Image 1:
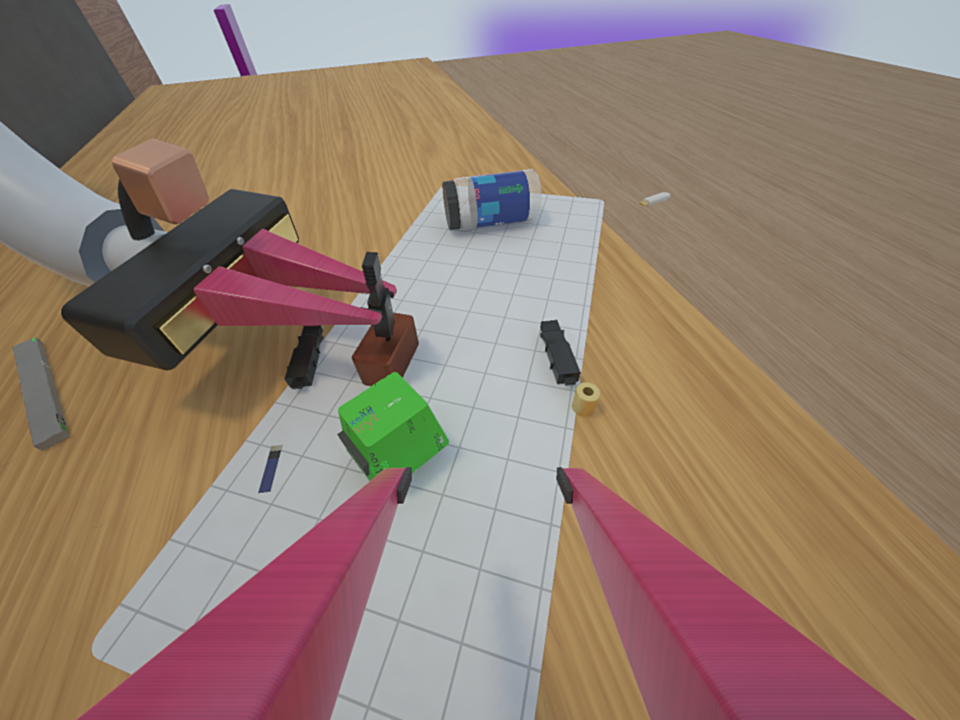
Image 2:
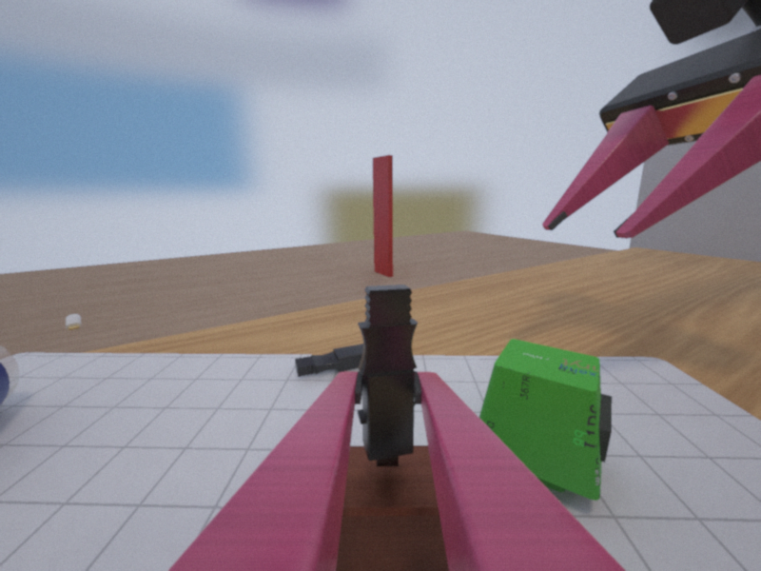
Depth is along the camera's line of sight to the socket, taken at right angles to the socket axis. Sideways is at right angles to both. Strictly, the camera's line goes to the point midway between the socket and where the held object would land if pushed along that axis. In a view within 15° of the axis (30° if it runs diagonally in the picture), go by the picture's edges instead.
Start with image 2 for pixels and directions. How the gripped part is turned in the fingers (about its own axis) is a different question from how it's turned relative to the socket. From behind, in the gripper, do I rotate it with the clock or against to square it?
with
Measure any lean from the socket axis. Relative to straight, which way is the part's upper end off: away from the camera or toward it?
Its upper end is off away from the camera.
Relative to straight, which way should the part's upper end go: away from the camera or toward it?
Its upper end should go toward the camera.
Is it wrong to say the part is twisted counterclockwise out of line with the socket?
No
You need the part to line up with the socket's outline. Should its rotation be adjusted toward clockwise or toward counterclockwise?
It should be adjusted toward clockwise.
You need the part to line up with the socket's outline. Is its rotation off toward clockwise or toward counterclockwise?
It's off toward counterclockwise.
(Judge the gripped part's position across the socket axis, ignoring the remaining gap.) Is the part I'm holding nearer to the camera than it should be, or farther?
It's nearer than it should be.
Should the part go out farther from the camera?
Yes
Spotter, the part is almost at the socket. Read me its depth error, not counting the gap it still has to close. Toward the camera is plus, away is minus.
+1 mm
